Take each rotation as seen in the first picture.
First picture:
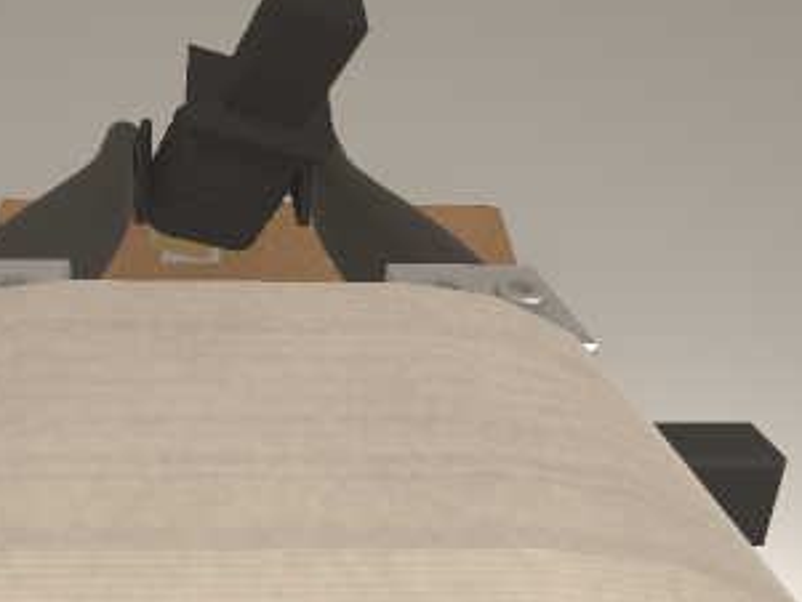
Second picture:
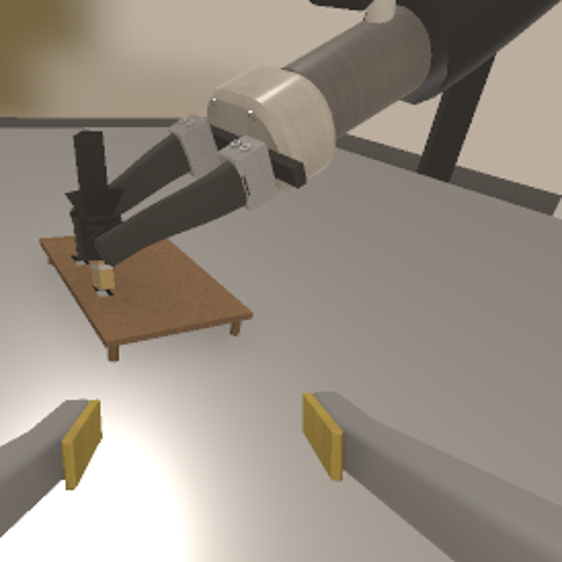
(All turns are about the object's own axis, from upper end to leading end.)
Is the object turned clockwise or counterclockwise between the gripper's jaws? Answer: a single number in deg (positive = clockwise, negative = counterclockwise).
0
